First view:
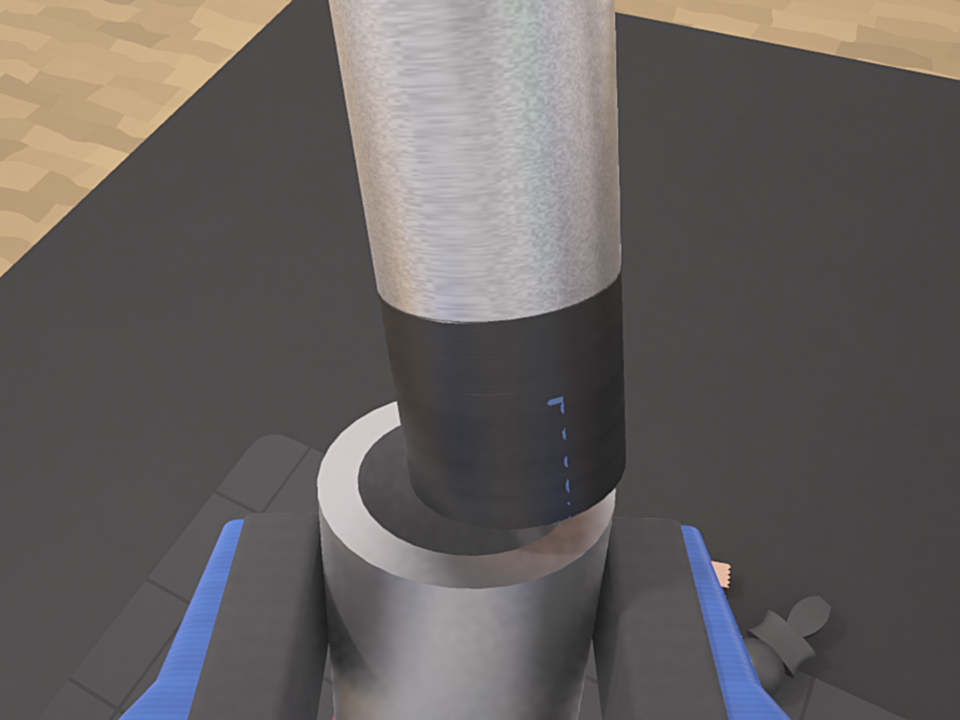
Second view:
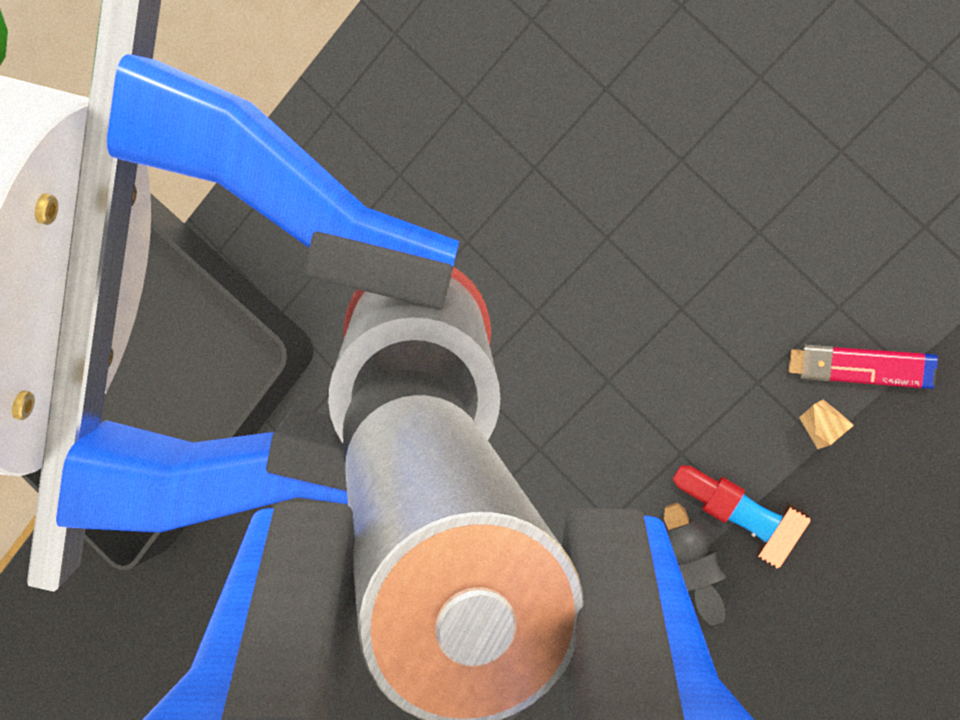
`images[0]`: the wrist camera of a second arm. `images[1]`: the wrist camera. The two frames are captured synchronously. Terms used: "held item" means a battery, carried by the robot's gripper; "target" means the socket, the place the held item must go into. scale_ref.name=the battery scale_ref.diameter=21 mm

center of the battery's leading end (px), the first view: (516, 462)
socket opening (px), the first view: (467, 476)
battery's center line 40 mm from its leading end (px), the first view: (474, 26)
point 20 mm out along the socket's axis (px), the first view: (475, 298)
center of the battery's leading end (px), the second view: (405, 430)
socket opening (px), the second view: (414, 400)
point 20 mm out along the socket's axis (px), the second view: (413, 446)
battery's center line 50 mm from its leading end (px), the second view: (445, 541)
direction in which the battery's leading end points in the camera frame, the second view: [-0.17, -0.17, 0.97]
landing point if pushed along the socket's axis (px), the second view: (405, 425)
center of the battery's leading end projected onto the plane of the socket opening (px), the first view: (515, 481)
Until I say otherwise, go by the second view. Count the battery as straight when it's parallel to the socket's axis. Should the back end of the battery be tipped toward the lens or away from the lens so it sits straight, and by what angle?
Away from the lens, 7.3°
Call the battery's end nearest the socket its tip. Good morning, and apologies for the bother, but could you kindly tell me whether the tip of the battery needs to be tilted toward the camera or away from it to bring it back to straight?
Toward
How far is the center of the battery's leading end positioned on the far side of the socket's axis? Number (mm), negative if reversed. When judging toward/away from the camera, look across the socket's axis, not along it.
+4.6
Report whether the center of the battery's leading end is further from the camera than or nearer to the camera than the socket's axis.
further
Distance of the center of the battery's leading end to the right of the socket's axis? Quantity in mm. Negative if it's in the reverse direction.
-1.4
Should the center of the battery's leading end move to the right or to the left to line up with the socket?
right
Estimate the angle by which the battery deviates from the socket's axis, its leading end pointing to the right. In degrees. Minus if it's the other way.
-6.2
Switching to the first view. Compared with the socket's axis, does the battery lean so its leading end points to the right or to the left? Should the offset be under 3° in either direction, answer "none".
right
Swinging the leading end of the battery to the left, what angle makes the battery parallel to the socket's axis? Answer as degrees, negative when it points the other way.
+8.5
